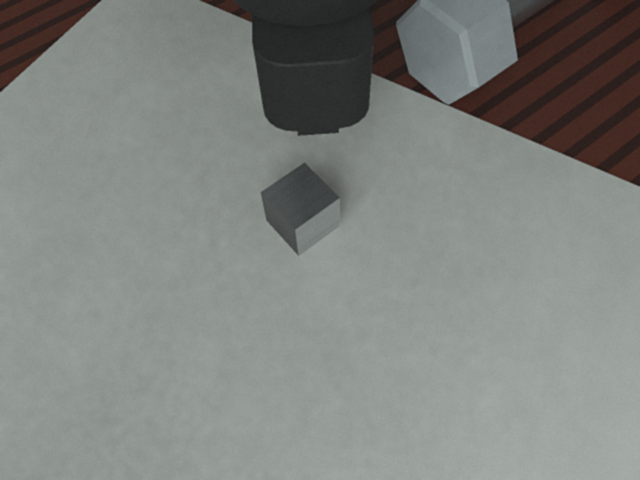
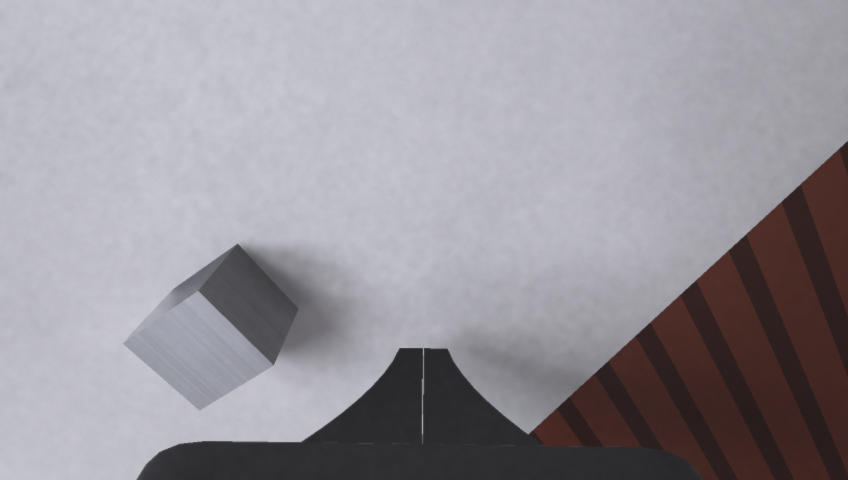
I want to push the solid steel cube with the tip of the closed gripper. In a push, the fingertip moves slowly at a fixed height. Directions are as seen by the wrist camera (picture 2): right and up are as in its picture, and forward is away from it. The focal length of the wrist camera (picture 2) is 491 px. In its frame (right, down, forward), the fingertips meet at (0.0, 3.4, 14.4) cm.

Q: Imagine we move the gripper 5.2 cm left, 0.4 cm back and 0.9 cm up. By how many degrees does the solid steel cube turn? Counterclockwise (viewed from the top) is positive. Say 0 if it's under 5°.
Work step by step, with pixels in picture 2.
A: The push goes from (423, 355) to (241, 325).
In picture 2, it goes mostly left.
The center of mass is at (219, 324).
The push's line passes through the center of mass.
Pushing left, through the center of mass, slides it with almost no turn.
Answer: 0

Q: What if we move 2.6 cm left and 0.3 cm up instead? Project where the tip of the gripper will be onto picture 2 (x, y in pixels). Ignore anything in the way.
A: (335, 344)
